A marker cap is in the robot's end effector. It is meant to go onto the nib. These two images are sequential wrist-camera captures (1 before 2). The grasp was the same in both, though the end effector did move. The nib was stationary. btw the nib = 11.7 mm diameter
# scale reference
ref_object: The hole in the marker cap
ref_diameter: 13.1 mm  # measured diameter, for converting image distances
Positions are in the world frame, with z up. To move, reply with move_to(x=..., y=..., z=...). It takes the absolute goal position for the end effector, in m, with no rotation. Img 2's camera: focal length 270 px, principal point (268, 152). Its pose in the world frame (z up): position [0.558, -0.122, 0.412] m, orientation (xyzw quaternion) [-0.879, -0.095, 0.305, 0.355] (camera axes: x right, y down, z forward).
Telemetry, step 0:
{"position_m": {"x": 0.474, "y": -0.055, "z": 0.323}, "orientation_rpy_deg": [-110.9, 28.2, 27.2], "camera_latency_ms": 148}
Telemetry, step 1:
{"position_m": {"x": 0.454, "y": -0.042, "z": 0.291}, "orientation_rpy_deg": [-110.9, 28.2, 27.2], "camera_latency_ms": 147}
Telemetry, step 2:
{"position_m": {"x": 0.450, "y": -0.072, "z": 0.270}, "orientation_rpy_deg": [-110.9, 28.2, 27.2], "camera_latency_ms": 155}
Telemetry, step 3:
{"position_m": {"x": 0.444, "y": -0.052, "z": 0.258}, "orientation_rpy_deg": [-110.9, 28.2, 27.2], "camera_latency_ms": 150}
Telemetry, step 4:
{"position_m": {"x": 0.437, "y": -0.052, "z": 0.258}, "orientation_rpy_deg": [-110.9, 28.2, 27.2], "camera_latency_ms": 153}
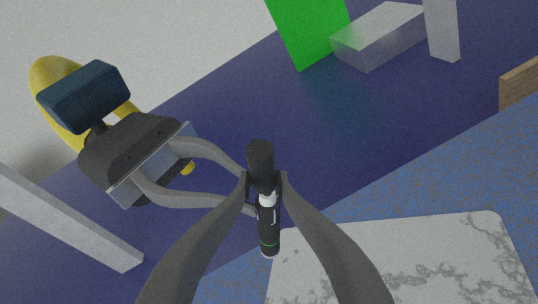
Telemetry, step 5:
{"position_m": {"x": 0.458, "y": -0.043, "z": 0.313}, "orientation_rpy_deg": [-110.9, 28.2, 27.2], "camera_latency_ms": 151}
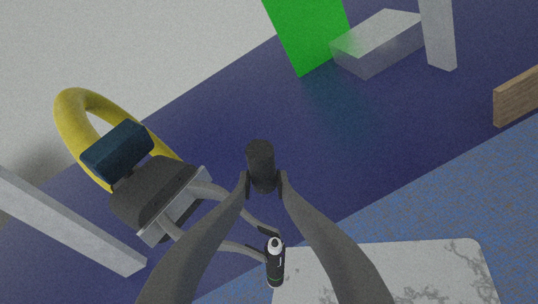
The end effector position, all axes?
{"x": 0.458, "y": -0.043, "z": 0.313}

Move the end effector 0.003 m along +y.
move_to(x=0.458, y=-0.040, z=0.313)
